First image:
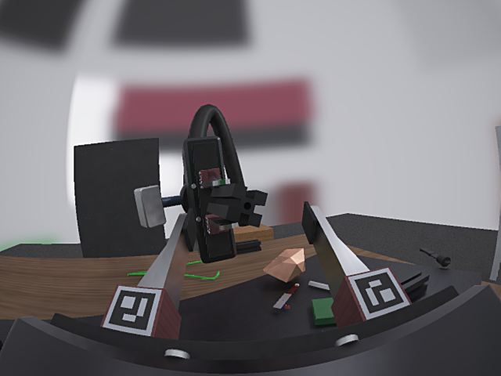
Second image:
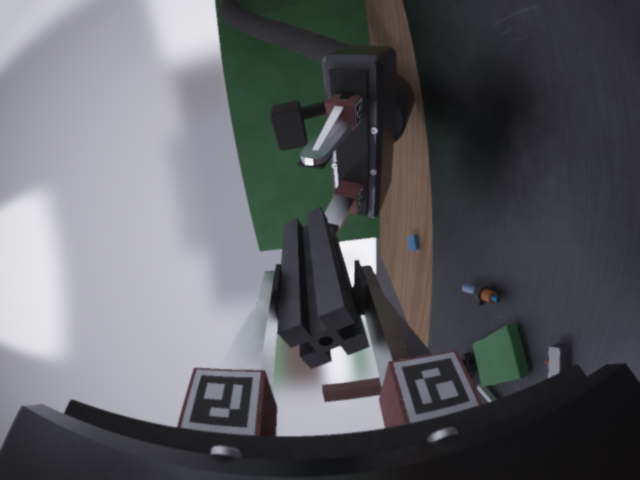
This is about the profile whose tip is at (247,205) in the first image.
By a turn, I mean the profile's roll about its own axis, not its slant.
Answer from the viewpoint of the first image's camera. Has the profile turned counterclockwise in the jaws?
No
